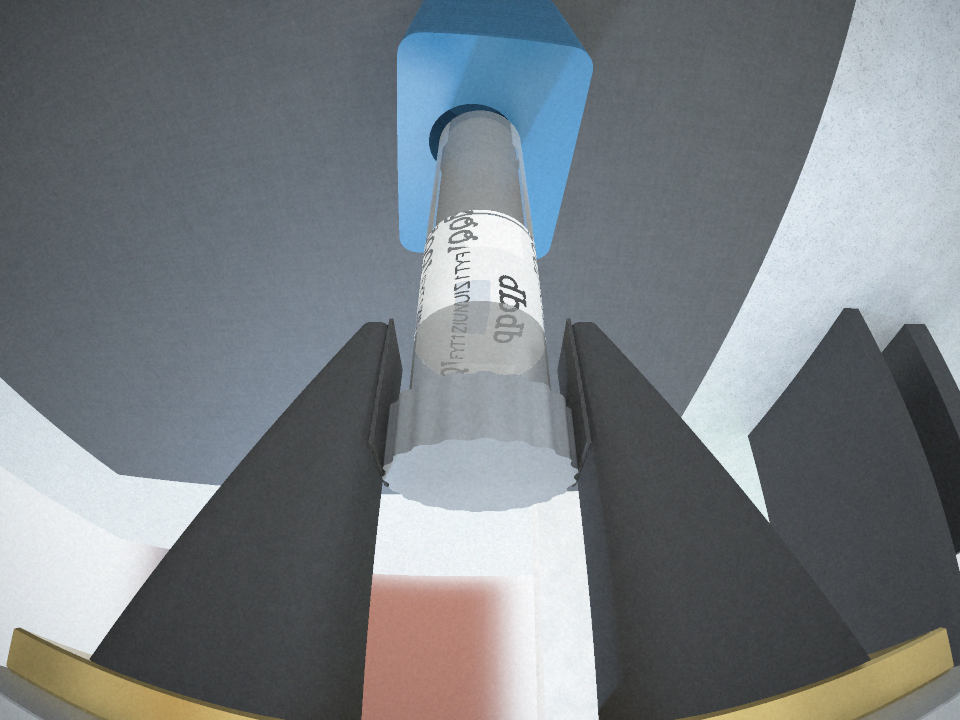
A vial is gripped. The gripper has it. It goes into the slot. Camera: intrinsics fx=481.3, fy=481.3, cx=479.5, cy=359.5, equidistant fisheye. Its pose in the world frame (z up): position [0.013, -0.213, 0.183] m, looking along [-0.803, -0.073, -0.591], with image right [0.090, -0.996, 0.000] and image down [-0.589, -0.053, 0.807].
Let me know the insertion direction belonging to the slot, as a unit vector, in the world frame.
[0.00, 0.00, -1.00]

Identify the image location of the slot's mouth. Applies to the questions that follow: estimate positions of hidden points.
(472,142)

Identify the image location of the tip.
(480,144)

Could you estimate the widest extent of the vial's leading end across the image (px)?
73

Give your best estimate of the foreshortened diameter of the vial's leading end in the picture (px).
62

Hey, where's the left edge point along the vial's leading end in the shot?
(443,144)

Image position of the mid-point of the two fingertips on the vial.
(480,345)

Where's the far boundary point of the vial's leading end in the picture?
(479,175)

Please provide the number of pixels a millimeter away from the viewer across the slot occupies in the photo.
3.2

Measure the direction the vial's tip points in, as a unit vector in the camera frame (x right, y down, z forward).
[0.00, -0.81, 0.59]

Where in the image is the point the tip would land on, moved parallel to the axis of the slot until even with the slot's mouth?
(480,141)
